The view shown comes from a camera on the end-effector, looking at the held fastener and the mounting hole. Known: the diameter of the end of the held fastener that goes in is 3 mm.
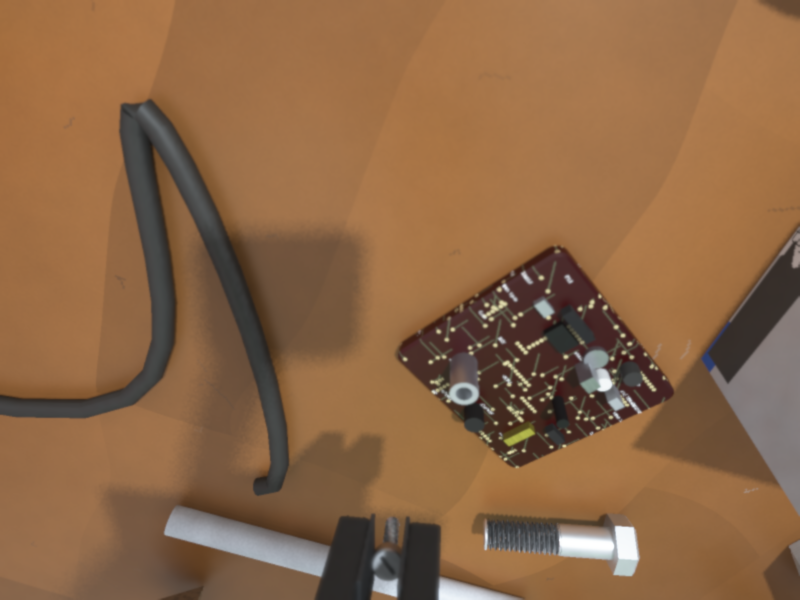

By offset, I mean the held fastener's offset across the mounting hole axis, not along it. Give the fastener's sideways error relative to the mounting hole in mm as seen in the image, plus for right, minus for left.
-14 mm
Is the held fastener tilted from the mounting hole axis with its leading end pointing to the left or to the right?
left
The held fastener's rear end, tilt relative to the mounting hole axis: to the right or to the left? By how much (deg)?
2.7° right
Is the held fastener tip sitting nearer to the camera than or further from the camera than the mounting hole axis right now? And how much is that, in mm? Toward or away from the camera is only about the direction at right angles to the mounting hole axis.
11 mm further
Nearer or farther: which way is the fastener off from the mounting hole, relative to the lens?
Farther
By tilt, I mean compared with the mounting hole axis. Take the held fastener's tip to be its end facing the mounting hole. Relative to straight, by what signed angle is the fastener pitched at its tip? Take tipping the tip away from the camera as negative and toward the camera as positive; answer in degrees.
-34.5°
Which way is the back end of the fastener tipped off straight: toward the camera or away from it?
The back end is tipped toward the camera.
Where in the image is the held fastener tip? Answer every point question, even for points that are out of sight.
(392, 523)
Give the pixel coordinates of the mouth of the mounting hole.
(464, 393)
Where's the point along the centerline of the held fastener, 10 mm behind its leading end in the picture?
(390, 544)
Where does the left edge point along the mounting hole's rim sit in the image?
(455, 393)
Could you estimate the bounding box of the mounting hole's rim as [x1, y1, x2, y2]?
[455, 387, 472, 400]
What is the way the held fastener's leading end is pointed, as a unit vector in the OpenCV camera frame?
[0.03, 0.06, 1.00]
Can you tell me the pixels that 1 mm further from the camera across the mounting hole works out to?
3.0
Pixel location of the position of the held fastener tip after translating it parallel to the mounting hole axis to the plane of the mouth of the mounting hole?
(405, 419)
